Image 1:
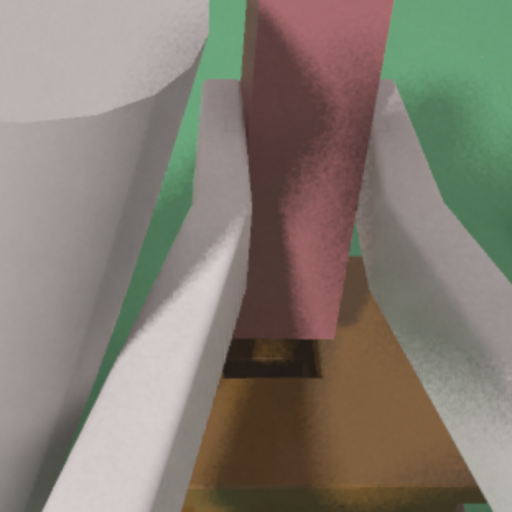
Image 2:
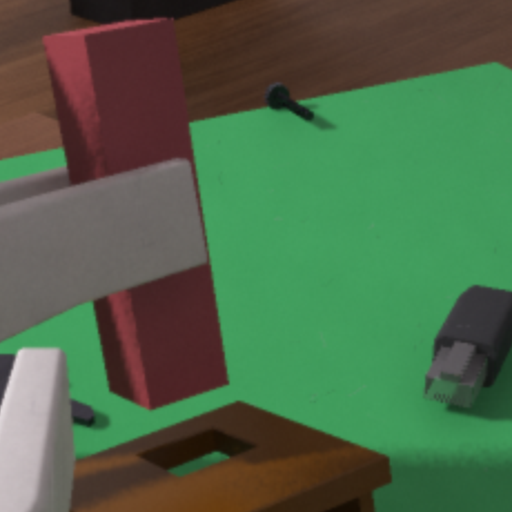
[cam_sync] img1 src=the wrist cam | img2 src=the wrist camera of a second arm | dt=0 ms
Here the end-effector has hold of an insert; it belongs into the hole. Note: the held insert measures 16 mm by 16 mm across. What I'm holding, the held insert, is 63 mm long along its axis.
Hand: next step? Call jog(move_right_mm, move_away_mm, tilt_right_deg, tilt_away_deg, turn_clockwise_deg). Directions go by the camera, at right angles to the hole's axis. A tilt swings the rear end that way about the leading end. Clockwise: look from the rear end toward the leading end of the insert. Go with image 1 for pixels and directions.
jog(-0.9, 3.3, -1, -1, 0)
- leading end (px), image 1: (278, 300)
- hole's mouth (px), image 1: (269, 337)
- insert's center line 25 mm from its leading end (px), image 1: (292, 183)
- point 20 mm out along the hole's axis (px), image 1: (277, 257)
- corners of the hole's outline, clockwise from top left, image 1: (219, 301), (312, 301), (322, 376), (223, 376)
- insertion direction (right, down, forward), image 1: [-0.01, 0.76, 0.65]
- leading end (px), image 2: (168, 388)
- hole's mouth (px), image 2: (197, 450)
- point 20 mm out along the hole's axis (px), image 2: (177, 347)
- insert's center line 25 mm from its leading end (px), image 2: (145, 252)
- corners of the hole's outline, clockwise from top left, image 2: (137, 454), (212, 426), (258, 445), (180, 476)
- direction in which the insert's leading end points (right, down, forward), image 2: [0.14, 0.92, 0.36]
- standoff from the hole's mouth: 0.0135 m
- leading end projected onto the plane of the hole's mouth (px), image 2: (182, 456)
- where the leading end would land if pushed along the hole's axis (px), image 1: (273, 353)
